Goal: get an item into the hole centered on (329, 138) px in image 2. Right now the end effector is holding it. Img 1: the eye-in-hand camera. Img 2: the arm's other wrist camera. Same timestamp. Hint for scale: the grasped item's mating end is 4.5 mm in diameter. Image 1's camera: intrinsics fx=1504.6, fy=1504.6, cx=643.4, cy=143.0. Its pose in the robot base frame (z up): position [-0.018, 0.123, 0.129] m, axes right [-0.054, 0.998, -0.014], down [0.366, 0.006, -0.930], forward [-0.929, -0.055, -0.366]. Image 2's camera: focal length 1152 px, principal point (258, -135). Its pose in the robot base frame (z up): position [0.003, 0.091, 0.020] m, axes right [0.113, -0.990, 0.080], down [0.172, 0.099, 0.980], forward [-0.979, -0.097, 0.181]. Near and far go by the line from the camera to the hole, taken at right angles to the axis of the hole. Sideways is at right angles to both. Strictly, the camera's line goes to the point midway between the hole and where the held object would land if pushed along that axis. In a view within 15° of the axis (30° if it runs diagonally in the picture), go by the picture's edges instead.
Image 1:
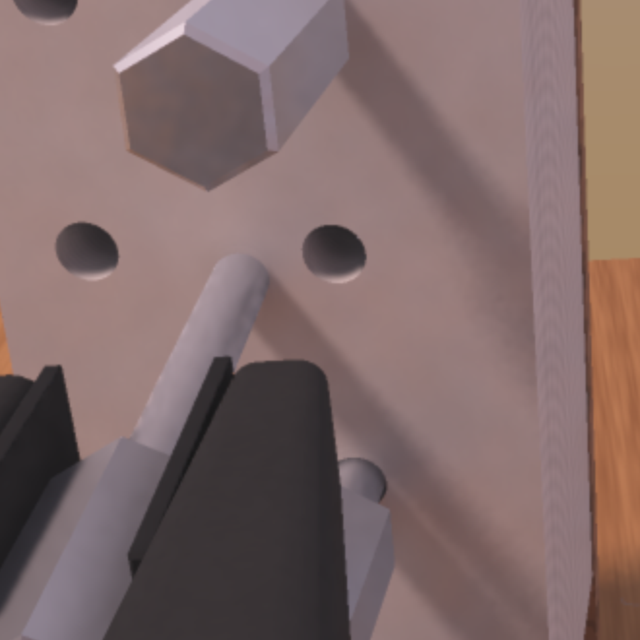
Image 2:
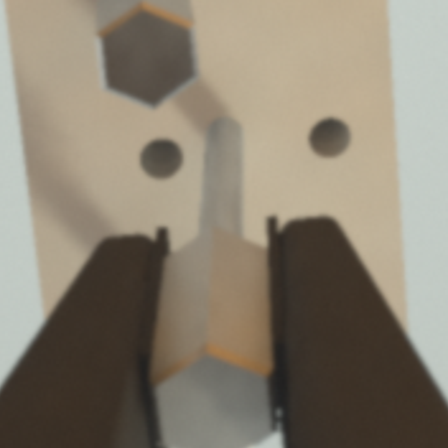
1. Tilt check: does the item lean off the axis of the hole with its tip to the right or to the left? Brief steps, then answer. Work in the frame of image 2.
Tip at (225, 135)
30 mm back along its center line: (219, 271)
If it were straight, that would be at (253, 266)
The difference has a component of 33.1 px to the left
At about 10.97 px/mm, that's 33.1 / 10.97 = 3.0 mm
Its tail end leans asin(3.0 / 30) = 6° that way, so its tip points to the right
Final answer: Right

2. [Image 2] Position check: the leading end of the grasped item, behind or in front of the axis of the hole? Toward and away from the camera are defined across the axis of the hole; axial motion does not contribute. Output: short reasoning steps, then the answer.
Image 2: tip at (225, 135), hole at (329, 138)
Image 1: tip at (240, 279), hole at (87, 251)
Let g be the gap along the axis, d the offset away from image 2's camera, and s the offset to the right in image 2
s ≈ -11.6 mm
In image 2 it looks -5.1 mm out along the axis: 0.43 g + 0.9 d + 0.09 s = -5.1
In image 1 it looks -5.7 mm out along the axis: 0.56 g - 0.45 d + 0.69 s = -5.7
Solving: g = 0.4 mm, d = -4.7 mm
Final answer: In front

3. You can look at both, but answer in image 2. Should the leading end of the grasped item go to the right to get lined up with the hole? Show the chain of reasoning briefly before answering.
Tip at (225, 135), hole at (329, 138)
Gap along the axis ≈ 0.4 mm
Pushed straight in, it lands at (224, 133)
Its miss has a component of 98.6 px to the left
Scale that way ≈ 8.47 px/mm
Offset = 98.6 / 8.47 = 11.6 mm
Final answer: Yes
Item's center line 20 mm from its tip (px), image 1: (181, 411)
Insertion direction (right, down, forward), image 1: [0.05, -0.37, 0.93]
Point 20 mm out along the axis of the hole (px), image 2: (364, 217)
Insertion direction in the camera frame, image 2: [-0.11, -0.17, 0.98]
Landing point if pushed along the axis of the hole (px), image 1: (242, 277)
